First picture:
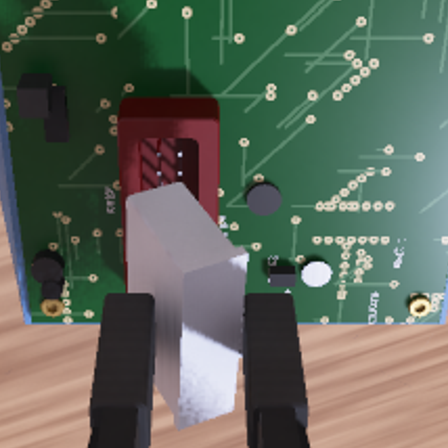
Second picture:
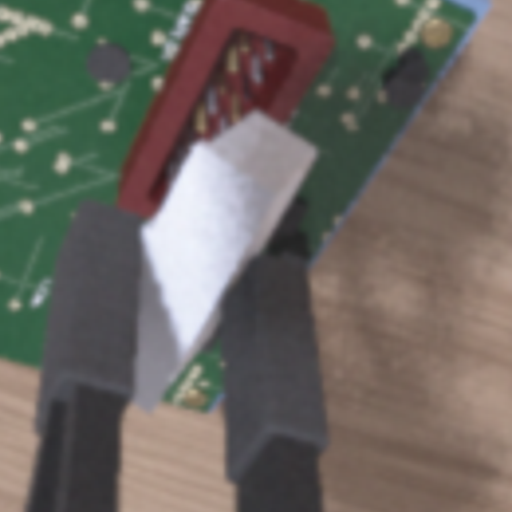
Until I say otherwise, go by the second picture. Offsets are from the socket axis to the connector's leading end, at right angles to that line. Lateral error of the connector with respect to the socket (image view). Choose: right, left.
Right

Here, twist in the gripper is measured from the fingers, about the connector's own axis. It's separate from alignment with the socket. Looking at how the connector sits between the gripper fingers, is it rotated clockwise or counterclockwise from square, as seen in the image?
Clockwise

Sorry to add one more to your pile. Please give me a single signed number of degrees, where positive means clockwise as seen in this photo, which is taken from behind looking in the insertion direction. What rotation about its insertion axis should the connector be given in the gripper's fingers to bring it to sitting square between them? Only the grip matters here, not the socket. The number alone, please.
-2

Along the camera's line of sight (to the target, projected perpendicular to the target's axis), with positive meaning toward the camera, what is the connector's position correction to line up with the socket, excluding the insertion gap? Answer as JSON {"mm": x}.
{"mm": 3.5}

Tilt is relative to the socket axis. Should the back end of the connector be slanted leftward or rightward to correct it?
It should be slanted rightward.

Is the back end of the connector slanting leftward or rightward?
It slants leftward.

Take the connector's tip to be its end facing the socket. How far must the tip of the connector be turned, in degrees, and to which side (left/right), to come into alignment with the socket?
20 degrees, left

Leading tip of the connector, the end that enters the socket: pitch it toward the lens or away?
Toward the lens

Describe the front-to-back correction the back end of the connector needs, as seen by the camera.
Leaning away from the camera

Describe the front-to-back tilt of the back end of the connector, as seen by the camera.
Leaning toward the camera
